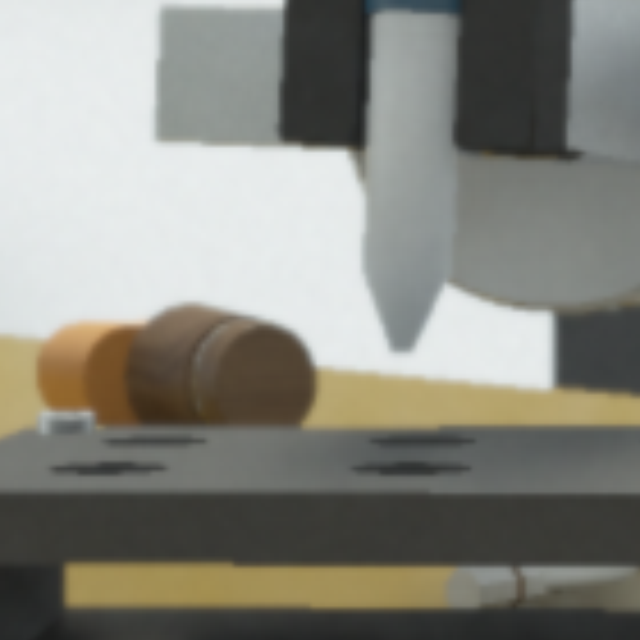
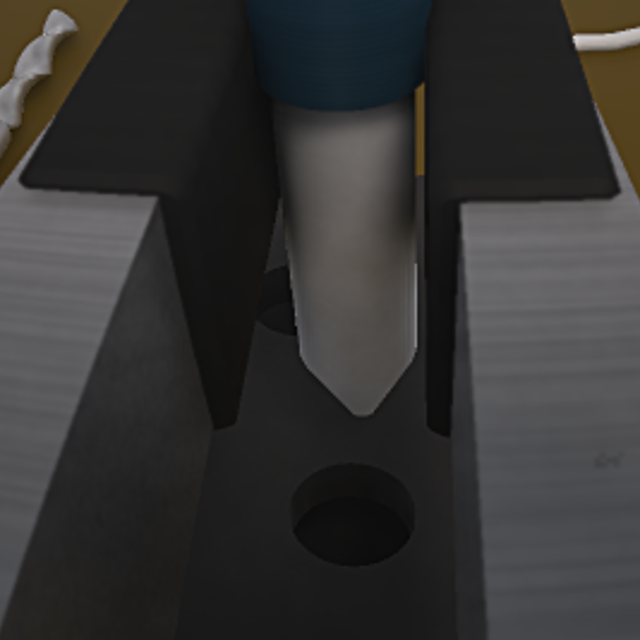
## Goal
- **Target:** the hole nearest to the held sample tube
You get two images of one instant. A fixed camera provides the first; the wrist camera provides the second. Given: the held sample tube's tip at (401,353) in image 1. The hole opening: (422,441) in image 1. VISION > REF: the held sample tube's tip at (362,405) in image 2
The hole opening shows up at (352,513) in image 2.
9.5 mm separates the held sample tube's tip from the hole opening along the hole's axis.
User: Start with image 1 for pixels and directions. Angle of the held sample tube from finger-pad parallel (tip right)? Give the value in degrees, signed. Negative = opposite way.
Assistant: 0

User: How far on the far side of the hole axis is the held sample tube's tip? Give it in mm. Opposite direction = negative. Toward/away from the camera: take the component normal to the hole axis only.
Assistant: -5.1

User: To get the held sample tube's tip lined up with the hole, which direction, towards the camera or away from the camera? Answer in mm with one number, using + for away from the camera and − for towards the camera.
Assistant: 5.1

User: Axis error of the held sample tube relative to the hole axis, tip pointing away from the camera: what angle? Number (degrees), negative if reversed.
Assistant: 1

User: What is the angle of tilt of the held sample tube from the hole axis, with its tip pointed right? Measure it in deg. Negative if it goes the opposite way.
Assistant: -4
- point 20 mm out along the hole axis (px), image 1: (420,249)
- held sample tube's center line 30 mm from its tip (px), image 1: (417,58)
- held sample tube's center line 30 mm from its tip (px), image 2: (344,119)
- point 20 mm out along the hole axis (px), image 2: (356,378)
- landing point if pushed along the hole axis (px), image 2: (359,464)
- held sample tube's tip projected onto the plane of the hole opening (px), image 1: (402,445)
